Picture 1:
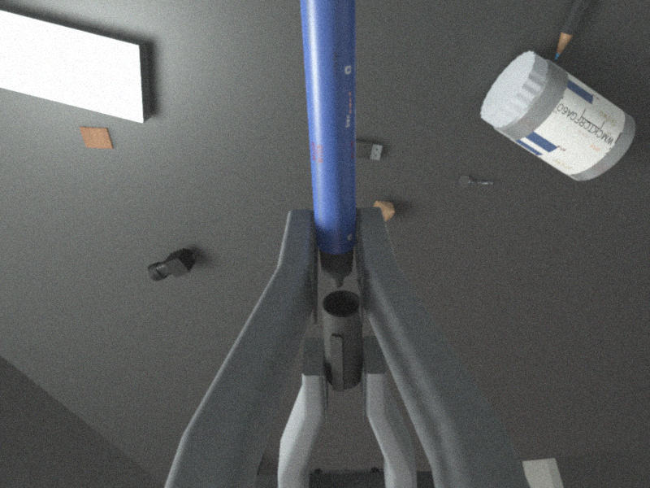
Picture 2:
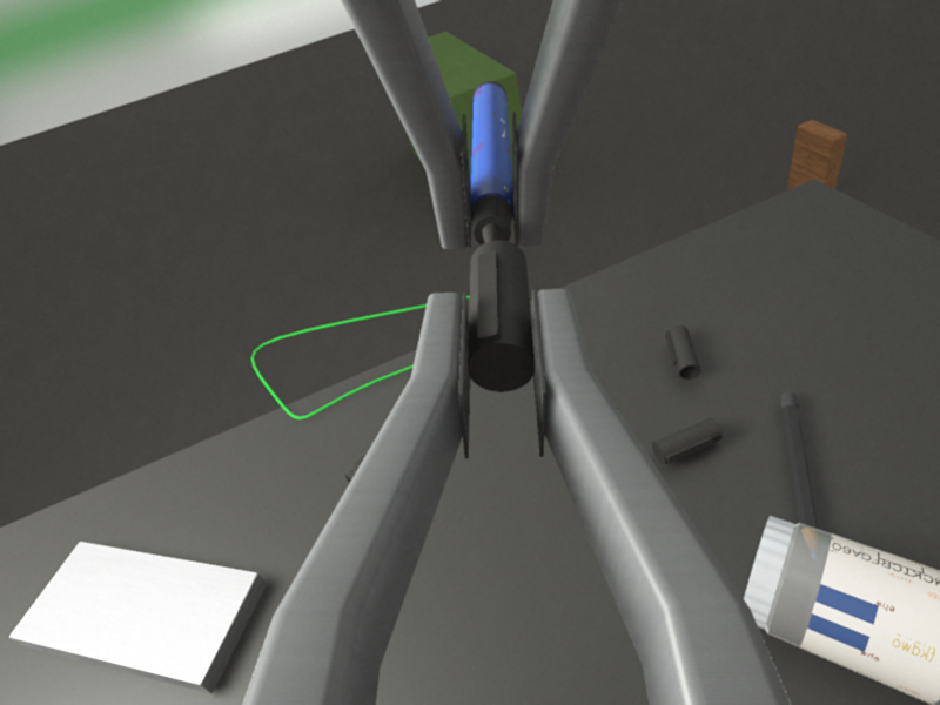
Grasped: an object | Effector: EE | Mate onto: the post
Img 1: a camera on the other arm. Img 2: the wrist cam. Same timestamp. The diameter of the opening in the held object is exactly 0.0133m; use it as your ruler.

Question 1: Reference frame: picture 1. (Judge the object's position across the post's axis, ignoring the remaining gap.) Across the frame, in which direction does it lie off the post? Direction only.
right
